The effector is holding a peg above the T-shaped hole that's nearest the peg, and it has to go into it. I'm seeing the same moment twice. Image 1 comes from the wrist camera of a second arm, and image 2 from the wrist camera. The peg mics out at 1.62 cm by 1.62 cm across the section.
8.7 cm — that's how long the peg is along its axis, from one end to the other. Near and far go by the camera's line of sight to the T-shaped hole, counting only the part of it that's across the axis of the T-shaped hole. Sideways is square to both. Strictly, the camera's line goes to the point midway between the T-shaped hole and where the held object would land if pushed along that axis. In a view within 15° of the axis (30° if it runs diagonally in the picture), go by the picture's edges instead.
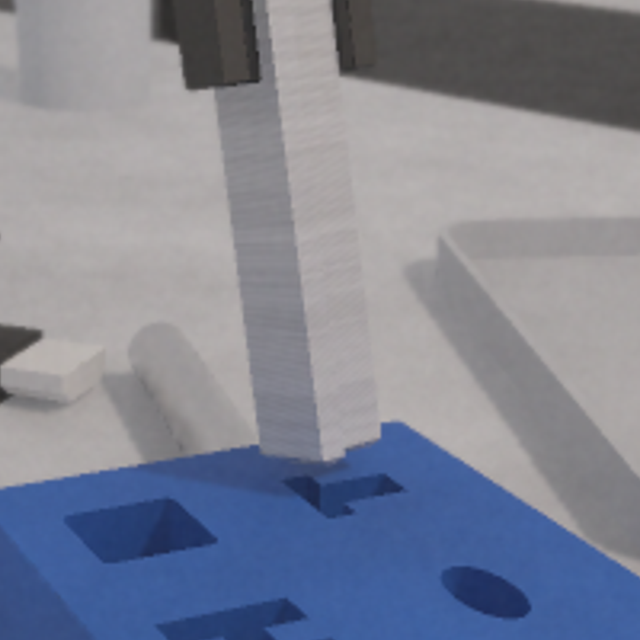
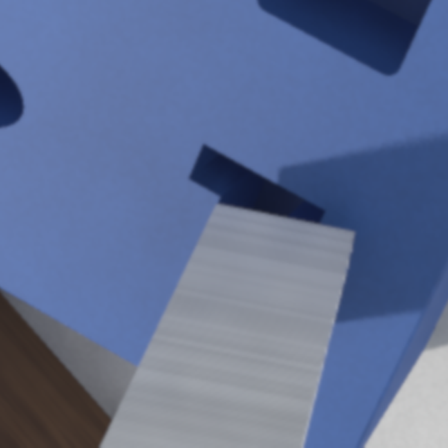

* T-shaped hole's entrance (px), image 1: [350, 490]
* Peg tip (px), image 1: [330, 453]
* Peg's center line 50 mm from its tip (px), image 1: [293, 144]
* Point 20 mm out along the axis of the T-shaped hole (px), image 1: [354, 372]
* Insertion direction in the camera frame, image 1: [-0.01, 0.93, 0.37]
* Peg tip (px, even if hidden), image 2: [275, 275]
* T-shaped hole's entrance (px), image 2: [238, 234]
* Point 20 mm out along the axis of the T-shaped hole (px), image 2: [161, 307]
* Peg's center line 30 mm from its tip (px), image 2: [223, 425]
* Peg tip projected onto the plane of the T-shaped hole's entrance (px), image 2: [287, 262]
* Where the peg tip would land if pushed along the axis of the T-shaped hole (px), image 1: [330, 475]

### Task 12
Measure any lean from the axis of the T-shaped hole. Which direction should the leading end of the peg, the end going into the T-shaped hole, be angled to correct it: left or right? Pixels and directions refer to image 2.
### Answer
right

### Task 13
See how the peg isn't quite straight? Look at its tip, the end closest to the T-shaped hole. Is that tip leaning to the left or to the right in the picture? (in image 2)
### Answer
Left

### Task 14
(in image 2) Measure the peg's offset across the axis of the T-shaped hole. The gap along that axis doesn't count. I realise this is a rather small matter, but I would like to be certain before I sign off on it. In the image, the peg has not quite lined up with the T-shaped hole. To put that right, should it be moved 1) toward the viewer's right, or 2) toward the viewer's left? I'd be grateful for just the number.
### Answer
2

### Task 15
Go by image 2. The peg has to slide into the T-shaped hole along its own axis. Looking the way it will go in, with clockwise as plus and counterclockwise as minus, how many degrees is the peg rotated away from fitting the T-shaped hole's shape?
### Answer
-12°

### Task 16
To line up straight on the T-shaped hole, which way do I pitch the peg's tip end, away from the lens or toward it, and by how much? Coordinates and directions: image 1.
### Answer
Away from the lens, 10°
